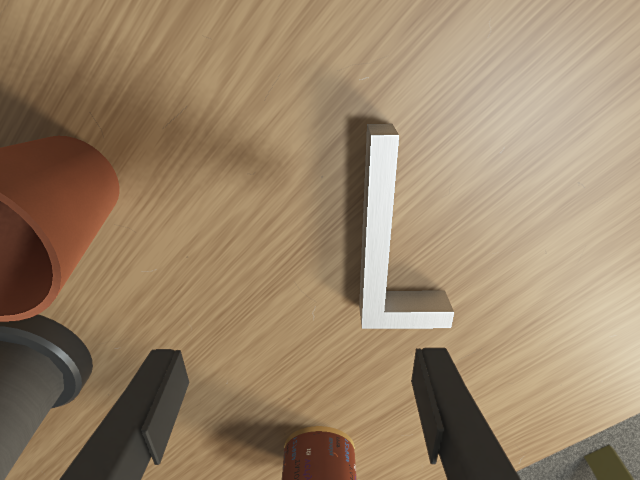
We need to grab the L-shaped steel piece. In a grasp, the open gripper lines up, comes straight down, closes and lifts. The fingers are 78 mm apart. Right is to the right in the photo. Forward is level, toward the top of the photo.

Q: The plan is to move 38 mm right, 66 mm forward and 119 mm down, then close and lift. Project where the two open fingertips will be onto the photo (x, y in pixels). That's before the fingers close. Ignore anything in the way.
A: (306, 97) and (458, 94)

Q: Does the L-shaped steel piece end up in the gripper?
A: No
